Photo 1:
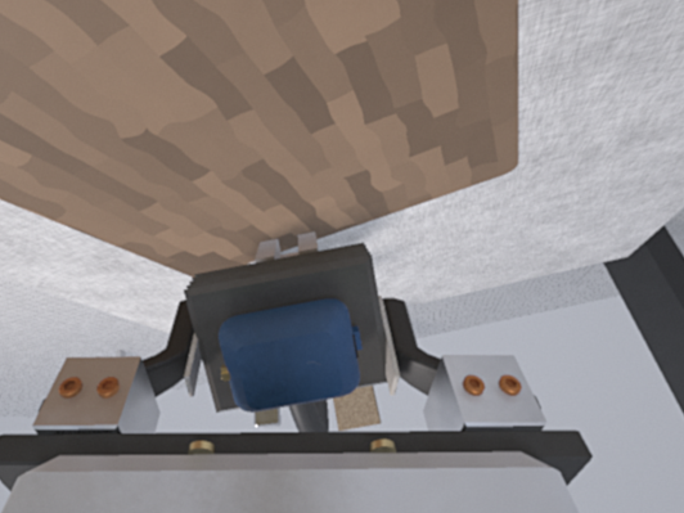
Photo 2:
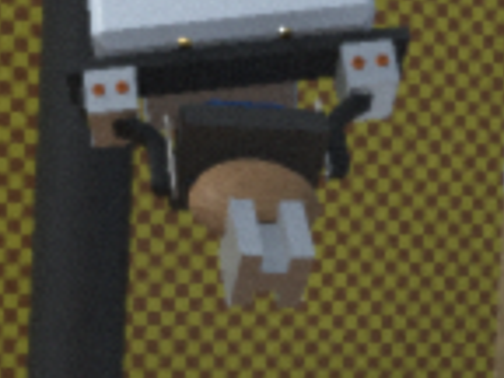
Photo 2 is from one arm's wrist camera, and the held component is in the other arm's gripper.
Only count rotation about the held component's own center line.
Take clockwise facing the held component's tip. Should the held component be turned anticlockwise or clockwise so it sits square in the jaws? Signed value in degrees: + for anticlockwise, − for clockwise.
11
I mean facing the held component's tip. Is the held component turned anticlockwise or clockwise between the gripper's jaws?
clockwise
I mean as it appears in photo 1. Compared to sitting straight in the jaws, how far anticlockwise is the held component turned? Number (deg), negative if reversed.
11
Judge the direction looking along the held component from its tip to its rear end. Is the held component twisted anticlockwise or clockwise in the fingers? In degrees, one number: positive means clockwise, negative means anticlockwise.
11
